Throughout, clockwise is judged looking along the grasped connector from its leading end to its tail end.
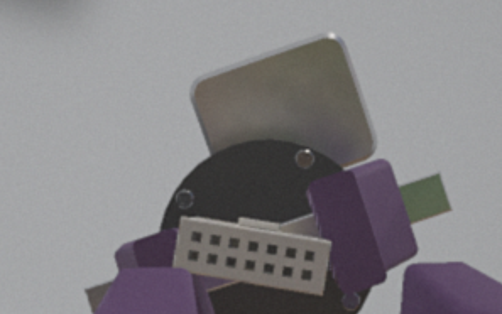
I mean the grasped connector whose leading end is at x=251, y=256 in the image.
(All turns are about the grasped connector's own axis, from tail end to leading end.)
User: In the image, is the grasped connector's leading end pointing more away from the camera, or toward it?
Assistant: Toward

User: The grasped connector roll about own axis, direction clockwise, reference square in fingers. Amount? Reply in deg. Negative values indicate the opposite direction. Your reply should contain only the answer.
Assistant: 28
